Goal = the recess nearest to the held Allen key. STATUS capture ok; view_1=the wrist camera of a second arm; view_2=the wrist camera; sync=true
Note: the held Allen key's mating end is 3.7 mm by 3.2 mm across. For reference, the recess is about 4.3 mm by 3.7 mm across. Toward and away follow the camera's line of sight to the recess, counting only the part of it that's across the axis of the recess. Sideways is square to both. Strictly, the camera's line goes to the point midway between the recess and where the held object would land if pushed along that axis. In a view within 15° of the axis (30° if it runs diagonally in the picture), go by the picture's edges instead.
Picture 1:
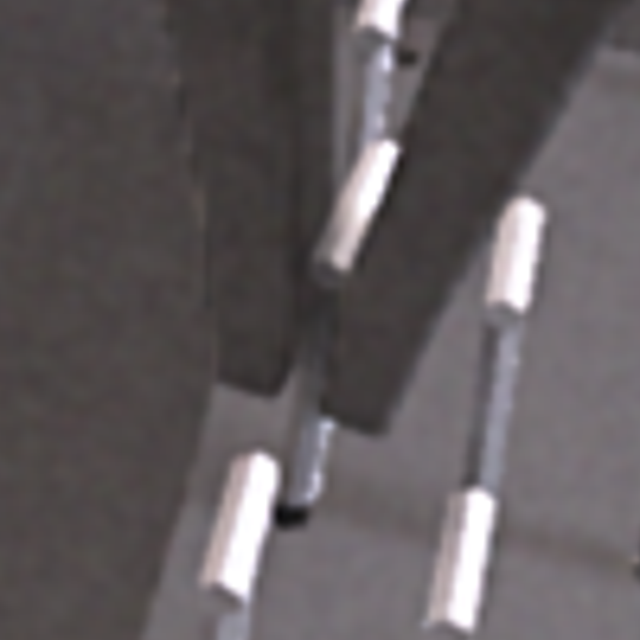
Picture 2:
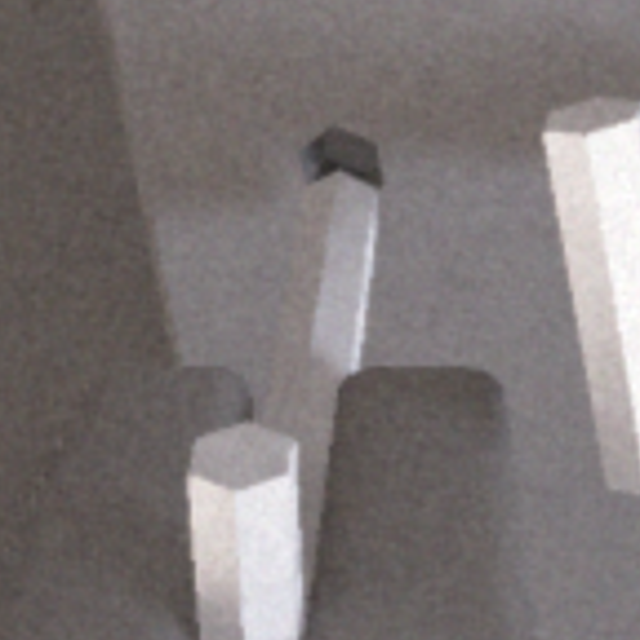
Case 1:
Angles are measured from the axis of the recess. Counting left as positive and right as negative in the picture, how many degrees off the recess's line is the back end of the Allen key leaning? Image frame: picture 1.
-3°

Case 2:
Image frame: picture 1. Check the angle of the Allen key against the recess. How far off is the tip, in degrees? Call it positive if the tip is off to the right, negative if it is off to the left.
-3°

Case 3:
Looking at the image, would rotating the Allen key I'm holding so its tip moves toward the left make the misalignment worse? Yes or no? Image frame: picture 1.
Yes

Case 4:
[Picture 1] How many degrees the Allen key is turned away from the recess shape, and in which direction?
10° clockwise

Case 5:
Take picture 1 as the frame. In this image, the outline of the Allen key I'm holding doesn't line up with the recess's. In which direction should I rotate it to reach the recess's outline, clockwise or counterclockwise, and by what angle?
Counterclockwise, 10°.

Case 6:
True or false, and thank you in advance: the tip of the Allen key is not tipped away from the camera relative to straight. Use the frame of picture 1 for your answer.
False
